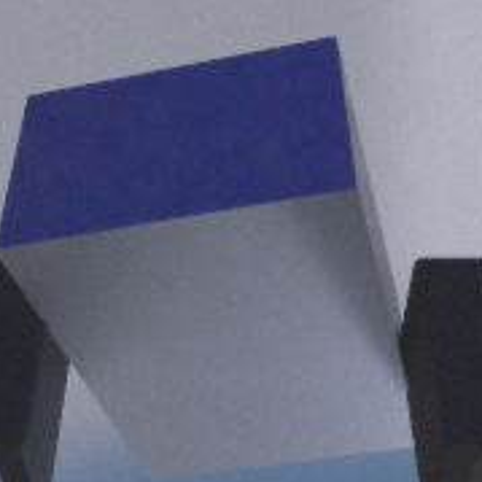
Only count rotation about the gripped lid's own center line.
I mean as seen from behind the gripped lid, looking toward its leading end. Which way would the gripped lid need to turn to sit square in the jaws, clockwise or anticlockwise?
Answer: Clockwise
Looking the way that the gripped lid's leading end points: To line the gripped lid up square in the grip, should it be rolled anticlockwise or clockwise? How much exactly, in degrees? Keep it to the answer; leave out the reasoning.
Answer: Clockwise, 14°
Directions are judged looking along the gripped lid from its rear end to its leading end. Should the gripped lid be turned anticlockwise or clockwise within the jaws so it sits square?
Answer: Clockwise
